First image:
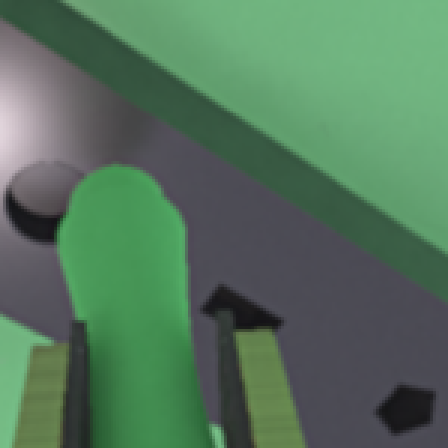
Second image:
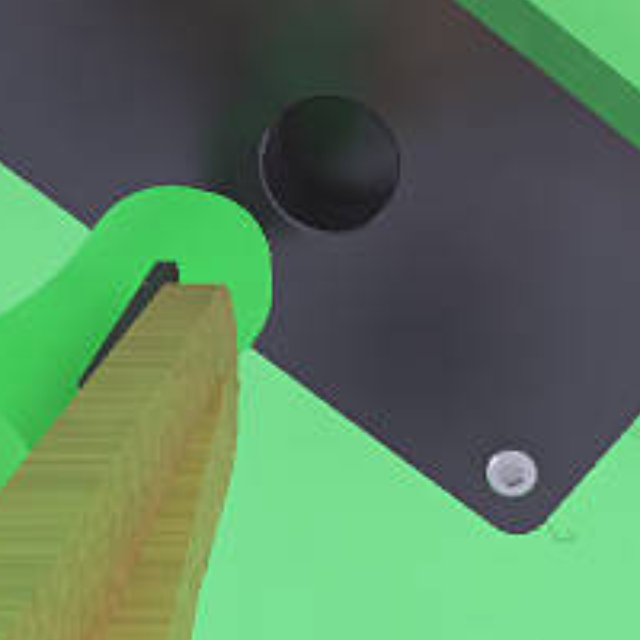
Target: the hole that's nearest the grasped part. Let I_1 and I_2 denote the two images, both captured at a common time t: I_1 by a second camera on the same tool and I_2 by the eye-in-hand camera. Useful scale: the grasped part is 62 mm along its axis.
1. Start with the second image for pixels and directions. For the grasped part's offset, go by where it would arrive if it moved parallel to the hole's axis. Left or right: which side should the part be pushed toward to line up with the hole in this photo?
right
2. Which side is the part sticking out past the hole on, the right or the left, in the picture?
left
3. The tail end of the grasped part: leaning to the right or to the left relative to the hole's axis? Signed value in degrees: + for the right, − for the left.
-1
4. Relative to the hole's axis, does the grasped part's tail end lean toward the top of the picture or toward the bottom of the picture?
Up
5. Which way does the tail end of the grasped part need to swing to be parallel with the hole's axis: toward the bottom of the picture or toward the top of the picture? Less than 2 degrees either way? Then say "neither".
Down
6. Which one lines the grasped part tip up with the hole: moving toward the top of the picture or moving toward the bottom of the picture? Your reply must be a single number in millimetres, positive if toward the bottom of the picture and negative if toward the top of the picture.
-4.8
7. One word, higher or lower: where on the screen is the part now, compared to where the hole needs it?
lower
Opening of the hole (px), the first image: (49, 205)
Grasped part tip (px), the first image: (116, 202)
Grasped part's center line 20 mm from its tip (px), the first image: (130, 297)
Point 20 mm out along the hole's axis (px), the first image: (48, 279)
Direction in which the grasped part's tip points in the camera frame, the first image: [-0.12, -0.57, 0.82]
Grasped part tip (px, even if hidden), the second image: (205, 257)
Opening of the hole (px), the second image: (329, 166)
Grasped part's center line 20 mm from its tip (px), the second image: (138, 314)
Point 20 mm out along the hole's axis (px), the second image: (291, 228)
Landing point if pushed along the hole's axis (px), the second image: (232, 220)
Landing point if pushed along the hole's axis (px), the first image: (111, 164)
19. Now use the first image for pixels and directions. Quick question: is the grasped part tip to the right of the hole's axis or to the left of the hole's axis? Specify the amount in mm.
8.2 mm right
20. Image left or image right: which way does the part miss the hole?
Image right
